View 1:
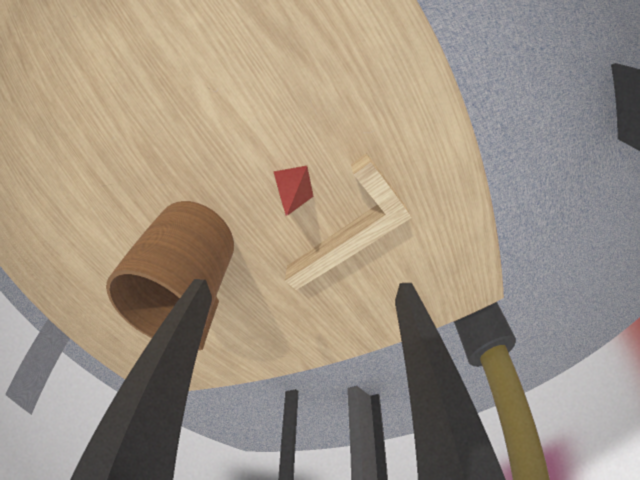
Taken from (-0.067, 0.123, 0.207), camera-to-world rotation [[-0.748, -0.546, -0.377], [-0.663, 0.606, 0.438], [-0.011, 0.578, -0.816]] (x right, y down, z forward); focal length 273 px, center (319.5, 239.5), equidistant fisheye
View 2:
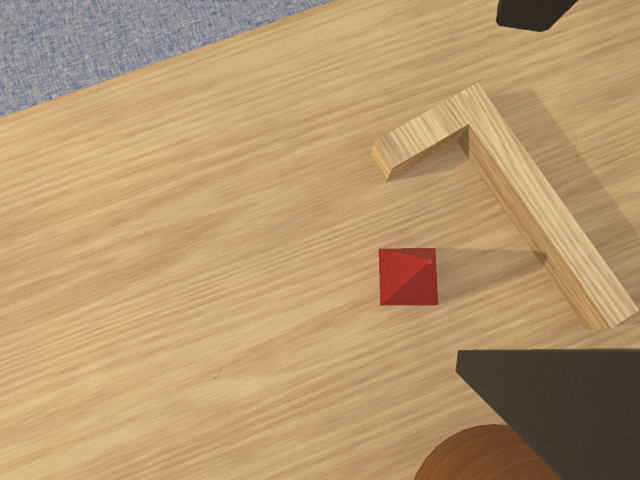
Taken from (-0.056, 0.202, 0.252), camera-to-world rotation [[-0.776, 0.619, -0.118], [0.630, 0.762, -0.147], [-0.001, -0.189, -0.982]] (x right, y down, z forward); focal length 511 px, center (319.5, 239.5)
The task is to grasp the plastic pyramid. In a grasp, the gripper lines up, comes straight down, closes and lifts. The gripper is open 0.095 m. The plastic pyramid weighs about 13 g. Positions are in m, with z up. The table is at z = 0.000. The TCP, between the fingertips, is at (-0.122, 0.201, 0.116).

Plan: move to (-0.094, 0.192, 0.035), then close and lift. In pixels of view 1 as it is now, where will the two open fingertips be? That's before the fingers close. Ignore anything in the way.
(221, 178) and (356, 177)

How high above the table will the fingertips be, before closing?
0.035 m

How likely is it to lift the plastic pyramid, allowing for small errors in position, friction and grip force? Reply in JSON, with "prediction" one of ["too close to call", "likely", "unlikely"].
{"prediction": "unlikely"}
